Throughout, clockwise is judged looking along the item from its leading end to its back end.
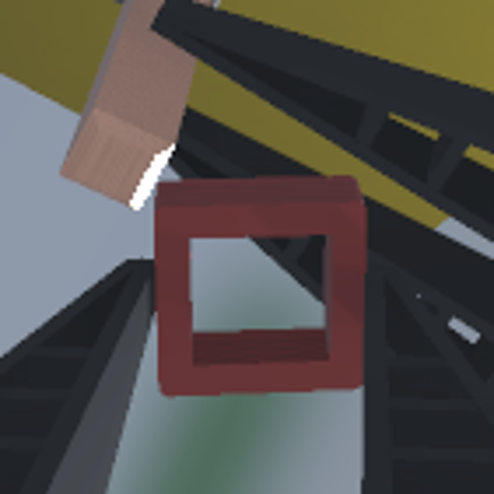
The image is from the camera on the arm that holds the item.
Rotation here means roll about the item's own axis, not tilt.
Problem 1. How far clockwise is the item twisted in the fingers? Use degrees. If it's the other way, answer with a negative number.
0.6
